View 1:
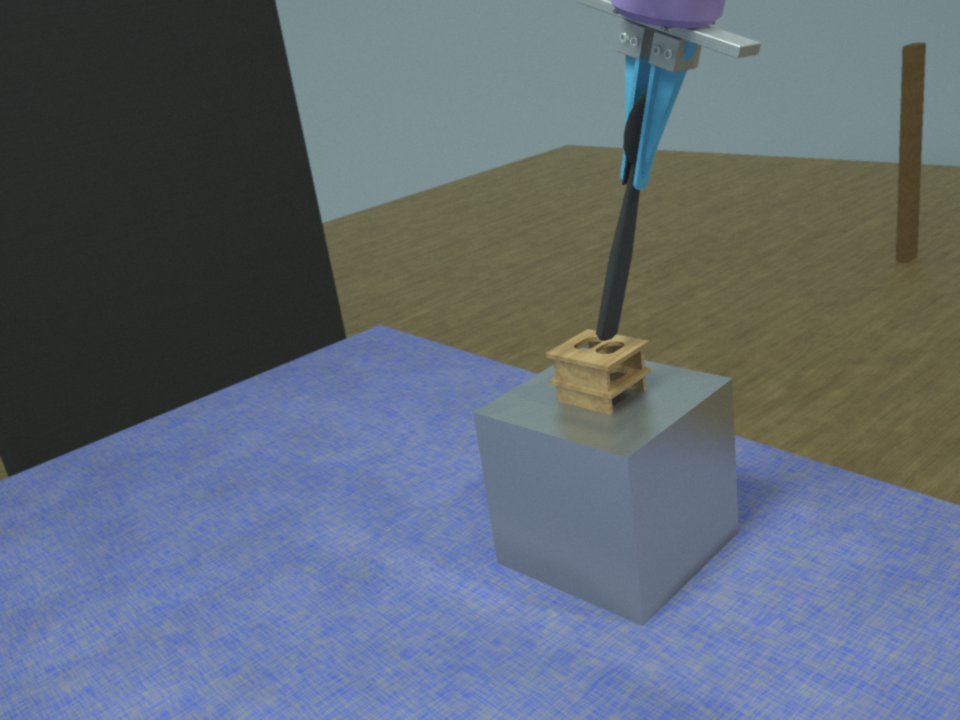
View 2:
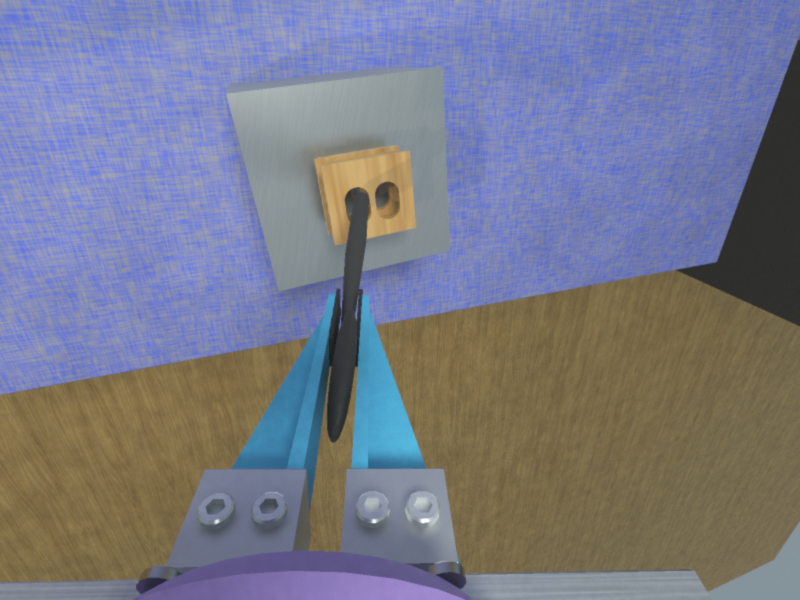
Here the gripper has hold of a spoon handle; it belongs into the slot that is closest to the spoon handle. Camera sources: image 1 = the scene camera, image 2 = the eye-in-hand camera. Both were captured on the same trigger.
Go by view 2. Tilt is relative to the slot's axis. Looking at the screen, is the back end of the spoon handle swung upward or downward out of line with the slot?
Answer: downward

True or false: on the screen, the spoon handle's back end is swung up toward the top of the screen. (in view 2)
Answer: False

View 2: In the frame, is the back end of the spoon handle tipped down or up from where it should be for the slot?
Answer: down

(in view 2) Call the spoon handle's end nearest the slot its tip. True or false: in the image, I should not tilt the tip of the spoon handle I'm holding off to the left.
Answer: False

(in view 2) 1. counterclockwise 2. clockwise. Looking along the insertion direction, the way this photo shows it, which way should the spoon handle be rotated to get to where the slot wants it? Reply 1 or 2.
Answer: 1

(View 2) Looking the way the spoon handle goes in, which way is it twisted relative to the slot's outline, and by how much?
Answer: Clockwise, 17.6°

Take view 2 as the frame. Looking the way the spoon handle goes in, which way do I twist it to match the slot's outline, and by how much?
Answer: Counterclockwise, 17.6°

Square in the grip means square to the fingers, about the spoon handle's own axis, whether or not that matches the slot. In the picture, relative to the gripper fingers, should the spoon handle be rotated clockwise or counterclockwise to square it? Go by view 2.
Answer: It should be rotated counterclockwise.

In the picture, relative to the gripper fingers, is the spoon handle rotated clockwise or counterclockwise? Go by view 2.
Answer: It's rotated clockwise.

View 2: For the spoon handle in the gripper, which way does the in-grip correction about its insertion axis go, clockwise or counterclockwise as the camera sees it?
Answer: counterclockwise

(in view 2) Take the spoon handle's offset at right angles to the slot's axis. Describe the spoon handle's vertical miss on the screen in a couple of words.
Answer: Too far up

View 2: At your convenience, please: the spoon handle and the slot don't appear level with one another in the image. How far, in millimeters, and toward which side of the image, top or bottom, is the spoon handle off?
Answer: Toward the top, 3.8 mm
